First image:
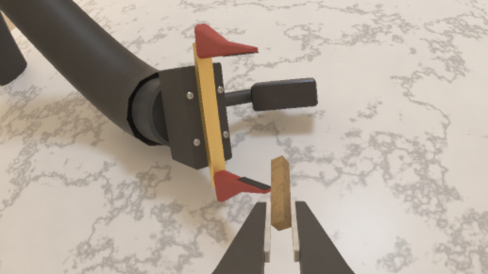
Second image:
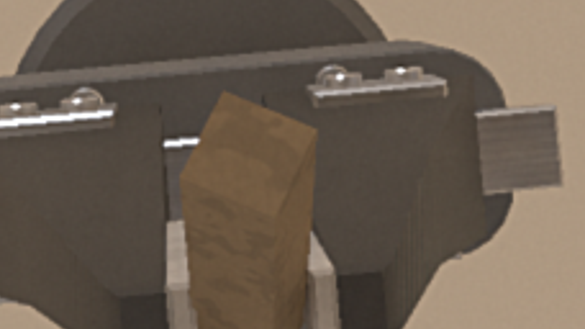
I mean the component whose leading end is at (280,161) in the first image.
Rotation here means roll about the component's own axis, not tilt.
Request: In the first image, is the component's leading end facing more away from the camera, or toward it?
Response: Away
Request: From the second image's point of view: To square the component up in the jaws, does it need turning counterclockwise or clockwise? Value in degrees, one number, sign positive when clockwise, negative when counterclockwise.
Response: -30
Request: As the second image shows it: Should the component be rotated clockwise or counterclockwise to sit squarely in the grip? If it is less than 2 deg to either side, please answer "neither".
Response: Counterclockwise
